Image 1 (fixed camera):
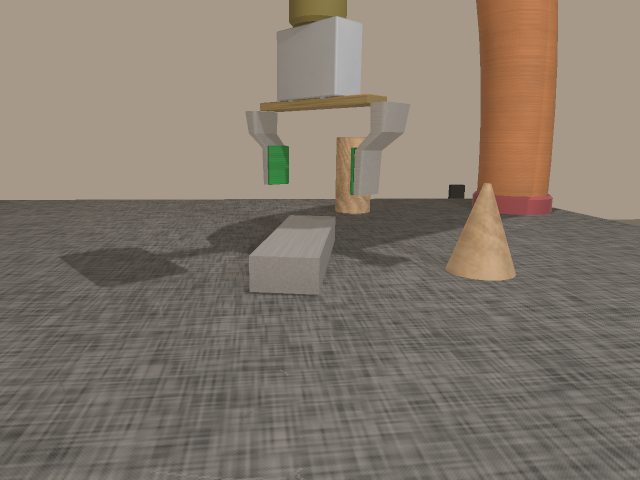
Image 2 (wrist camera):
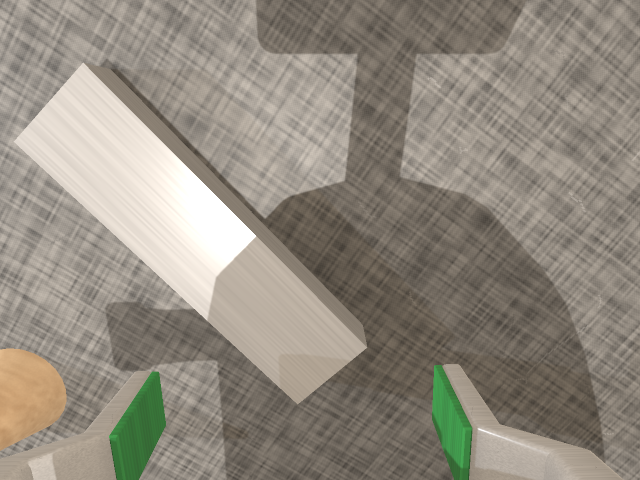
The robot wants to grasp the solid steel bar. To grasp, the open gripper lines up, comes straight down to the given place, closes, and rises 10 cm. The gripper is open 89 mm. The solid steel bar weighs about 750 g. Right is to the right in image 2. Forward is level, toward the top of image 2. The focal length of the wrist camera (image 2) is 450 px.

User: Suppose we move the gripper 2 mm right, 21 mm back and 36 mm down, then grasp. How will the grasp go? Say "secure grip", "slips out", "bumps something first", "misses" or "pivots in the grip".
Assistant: slips out

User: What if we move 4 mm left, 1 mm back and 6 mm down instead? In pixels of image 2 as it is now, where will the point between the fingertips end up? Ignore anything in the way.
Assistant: [287, 387]

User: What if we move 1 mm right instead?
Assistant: [300, 395]

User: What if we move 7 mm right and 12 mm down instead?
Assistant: [317, 375]

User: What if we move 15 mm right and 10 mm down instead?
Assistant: [341, 378]

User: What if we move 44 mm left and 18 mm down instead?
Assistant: [180, 366]

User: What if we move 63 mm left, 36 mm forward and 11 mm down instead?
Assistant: [108, 279]

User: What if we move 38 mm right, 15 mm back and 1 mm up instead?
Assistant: [411, 436]
